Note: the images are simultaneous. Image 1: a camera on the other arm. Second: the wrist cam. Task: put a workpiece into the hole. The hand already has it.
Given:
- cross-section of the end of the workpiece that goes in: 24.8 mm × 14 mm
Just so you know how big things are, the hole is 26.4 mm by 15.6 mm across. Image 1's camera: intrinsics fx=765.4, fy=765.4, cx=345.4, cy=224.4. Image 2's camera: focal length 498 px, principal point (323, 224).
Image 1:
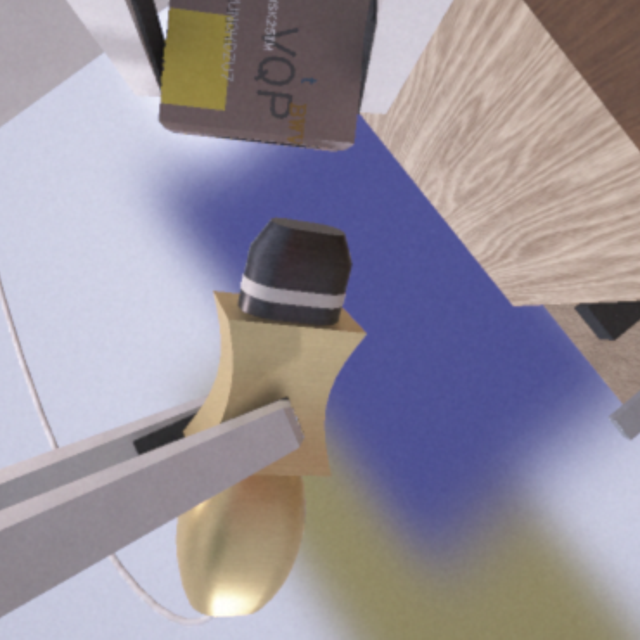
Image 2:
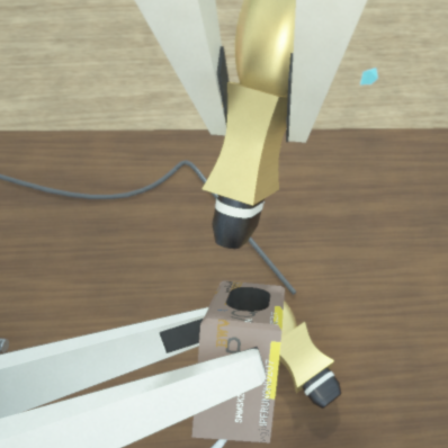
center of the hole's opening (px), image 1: (265, 142)
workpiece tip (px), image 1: (308, 226)
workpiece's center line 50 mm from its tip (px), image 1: (263, 423)
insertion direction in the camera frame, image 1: [0.11, -0.99, -0.06]
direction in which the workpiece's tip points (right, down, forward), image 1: [0.23, -0.96, -0.18]
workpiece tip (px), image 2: (232, 240)
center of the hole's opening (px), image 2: (249, 298)
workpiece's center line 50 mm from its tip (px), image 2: (261, 113)
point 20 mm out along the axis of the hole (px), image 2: (254, 246)
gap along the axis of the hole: 18.4 mm
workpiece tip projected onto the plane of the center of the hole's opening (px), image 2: (228, 286)
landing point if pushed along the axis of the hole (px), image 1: (316, 146)
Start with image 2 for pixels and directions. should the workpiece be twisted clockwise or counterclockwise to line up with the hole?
counterclockwise
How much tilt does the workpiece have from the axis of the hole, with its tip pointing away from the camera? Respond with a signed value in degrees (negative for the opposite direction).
+7
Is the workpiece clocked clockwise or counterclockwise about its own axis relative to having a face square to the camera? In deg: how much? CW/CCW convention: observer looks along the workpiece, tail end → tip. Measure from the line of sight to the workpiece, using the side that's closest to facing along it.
clockwise, 17°
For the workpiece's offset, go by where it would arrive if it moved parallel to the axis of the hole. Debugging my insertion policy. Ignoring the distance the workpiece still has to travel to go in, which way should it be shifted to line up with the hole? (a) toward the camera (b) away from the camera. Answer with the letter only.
a
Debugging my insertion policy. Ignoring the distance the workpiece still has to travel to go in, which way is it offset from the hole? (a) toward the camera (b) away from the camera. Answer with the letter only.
b
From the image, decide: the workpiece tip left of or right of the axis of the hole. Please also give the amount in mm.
left, 8.3 mm
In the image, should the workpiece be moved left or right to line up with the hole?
Right
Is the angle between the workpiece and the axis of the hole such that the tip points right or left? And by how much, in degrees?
left, 7°
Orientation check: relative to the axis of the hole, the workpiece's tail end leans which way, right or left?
right
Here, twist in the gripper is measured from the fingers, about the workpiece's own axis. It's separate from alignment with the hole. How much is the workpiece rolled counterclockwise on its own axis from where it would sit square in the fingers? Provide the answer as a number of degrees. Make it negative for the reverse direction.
-14
